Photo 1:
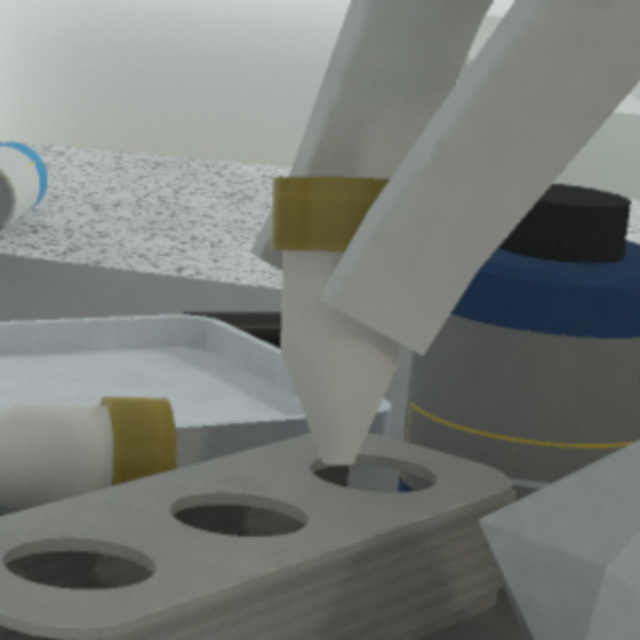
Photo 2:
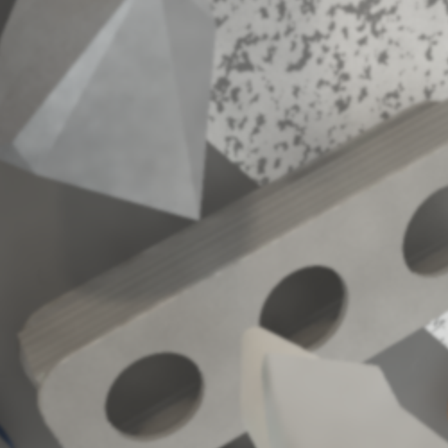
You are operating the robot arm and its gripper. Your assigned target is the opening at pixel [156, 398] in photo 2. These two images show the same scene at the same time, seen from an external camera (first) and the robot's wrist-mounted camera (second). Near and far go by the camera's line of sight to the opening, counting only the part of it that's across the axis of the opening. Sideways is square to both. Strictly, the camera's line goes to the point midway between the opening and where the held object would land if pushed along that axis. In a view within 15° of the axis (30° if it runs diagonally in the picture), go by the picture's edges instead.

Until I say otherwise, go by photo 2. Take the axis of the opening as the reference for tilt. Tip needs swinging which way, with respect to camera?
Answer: Away from the camera.
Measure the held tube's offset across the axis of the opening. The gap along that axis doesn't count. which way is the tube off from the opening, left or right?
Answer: right
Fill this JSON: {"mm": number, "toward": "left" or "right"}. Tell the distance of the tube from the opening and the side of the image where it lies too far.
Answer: {"mm": 26, "toward": "right"}
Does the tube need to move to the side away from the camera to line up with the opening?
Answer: Yes
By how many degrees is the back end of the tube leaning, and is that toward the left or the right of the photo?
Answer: 8°, toward the left.
